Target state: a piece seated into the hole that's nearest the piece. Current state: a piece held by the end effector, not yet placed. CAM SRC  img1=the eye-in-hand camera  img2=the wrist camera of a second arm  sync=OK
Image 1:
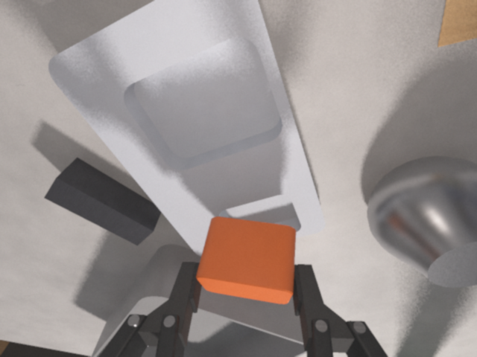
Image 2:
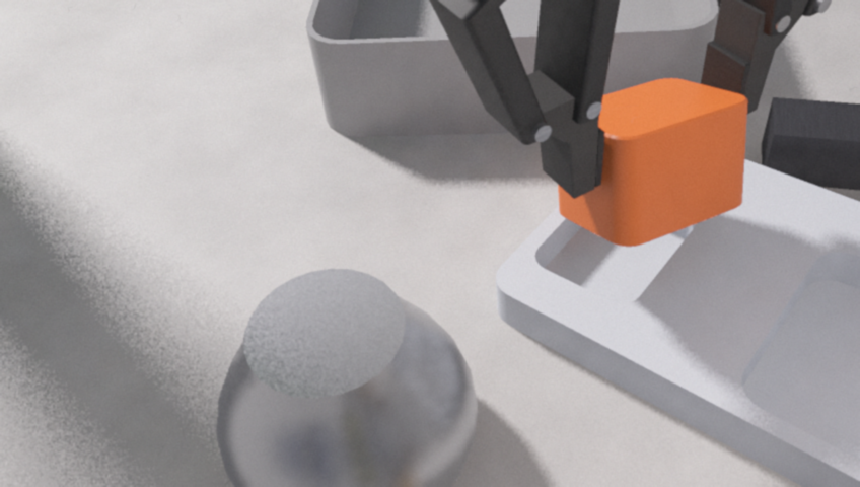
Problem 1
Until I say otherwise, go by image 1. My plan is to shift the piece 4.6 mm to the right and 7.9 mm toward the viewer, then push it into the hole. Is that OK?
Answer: No. That move goes the wrong way. Tilt the piece's rear end 8° to the right and 18° toward the viewer, pivoting on its leading end. Turn it 21° anticlockwise, as seen from its rear end. Move the piece 4.6 mm to the right and 7.9 mm away from the viewer. Then guide it straight in.
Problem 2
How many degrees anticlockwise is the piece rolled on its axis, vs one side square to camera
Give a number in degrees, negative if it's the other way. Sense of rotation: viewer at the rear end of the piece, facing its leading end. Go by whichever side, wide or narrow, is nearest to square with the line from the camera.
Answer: +4
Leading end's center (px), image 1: (253, 233)
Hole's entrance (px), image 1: (260, 221)
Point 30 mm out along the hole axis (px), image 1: (261, 261)
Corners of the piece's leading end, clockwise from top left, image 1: (210, 215), (296, 226), (289, 249), (218, 238)
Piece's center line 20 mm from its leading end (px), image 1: (247, 268)
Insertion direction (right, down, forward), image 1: [0.04, -0.61, 0.79]
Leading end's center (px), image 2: (649, 208)
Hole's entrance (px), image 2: (616, 237)
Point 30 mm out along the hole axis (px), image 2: (623, 165)
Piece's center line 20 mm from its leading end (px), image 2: (649, 144)
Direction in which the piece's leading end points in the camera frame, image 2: [0.12, 0.89, 0.44]
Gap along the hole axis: 16.4 mm
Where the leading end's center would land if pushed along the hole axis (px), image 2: (644, 246)
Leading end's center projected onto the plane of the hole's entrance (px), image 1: (253, 213)
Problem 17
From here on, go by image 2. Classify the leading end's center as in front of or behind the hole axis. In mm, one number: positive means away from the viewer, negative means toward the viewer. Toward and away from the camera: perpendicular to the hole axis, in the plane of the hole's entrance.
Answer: -2.3
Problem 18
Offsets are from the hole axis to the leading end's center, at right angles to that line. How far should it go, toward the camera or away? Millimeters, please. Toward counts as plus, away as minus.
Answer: -2.3 mm
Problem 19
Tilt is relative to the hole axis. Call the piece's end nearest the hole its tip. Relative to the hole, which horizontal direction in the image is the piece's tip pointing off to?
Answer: Right
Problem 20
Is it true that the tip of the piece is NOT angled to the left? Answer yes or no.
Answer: yes
